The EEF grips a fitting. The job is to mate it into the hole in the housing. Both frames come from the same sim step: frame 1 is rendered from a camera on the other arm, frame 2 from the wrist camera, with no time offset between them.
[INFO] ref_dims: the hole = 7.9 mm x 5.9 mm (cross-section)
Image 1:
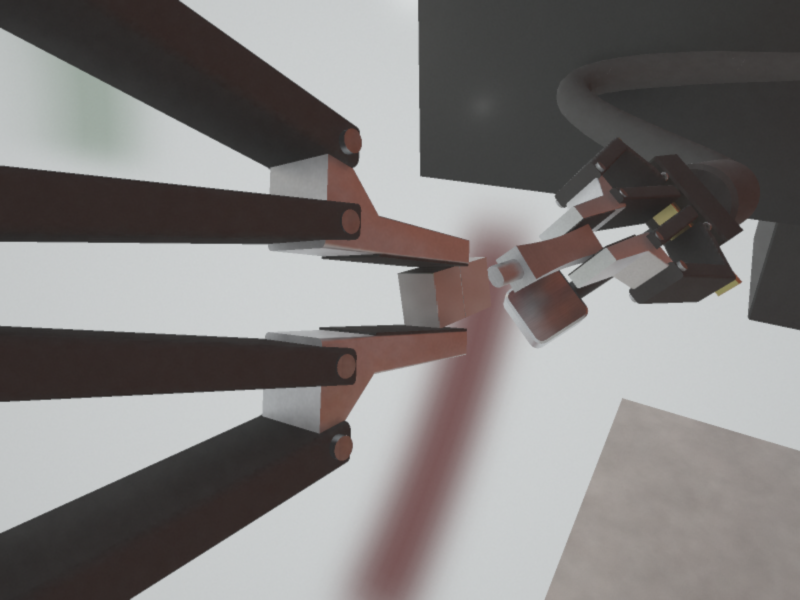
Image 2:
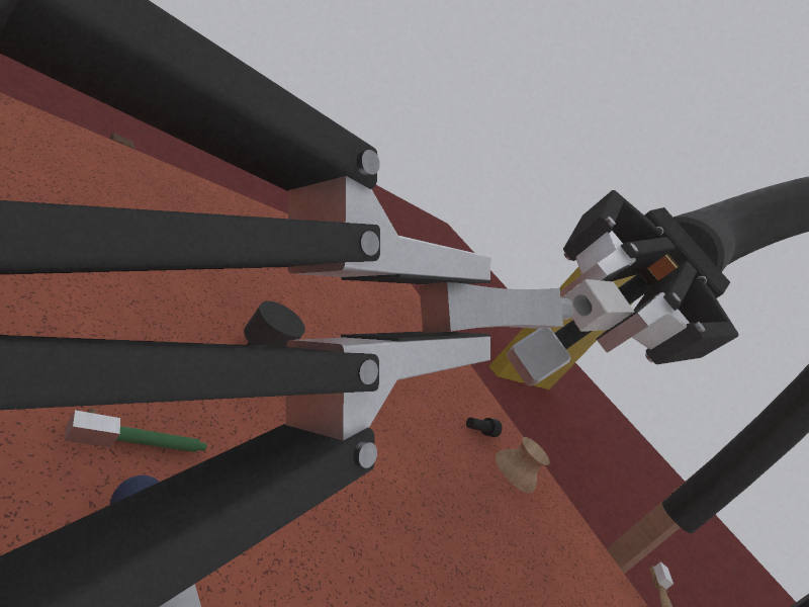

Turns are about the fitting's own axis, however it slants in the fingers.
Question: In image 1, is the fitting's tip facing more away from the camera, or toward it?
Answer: Toward
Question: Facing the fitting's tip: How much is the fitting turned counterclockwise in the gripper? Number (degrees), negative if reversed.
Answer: -6
